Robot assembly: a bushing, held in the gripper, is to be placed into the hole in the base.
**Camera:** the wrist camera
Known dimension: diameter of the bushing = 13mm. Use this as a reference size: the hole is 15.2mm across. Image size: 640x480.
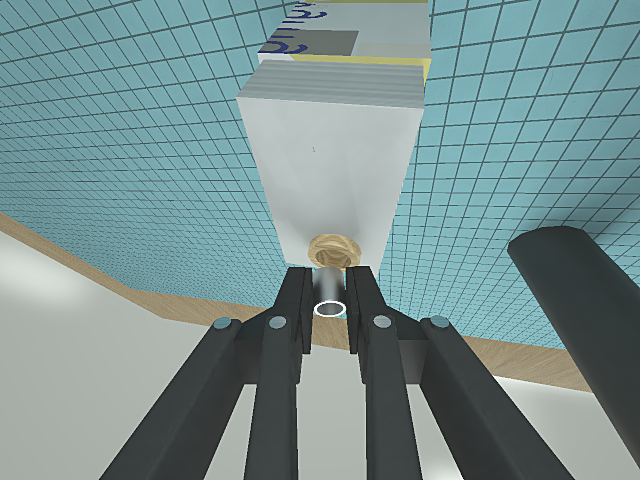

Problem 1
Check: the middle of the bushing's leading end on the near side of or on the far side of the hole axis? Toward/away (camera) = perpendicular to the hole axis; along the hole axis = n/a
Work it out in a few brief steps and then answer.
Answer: Leading end at (328, 275), hole at (333, 259)
Gap along the axis ≈ 5.8 mm
Pushed straight in, it lands at (330, 264)
Its miss has a component of 4.9 px to the far side
Scale that way ≈ 1.17 px/mm
Offset = 4.9 / 1.17 = 4.2 mm
So: Far side
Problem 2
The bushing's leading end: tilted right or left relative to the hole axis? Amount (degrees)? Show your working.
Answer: Leading end at (328, 275)
10 mm back along its center line: (329, 297)
If it were straight, that would be at (323, 298)
The difference has a component of 5.6 px right
At about 2.55 px/mm, that's 5.6 / 2.55 = 2.2 mm
Its rear end leans asin(2.2 / 10) = 13° that way, so its leading end points left
So: 13° left
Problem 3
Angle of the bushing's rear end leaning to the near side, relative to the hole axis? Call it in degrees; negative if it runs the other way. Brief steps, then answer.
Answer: Leading end at (328, 275)
10 mm back along its center line: (329, 297)
If it were straight, that would be at (323, 298)
The difference has a component of 1.6 px to the near side
At about 0.97 px/mm, that's 1.6 / 0.97 = 1.6 mm
Its rear end leans asin(1.6 / 10) = 9° that way, so its leading end points to the far side
So: 9
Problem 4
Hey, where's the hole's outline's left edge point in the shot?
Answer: (315, 255)
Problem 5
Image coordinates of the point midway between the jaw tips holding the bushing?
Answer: (329, 285)
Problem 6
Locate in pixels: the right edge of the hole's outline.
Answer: (351, 263)
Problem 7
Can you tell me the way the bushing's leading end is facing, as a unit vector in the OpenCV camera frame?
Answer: [-0.03, -0.73, 0.68]
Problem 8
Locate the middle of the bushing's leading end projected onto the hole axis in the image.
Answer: (330, 271)
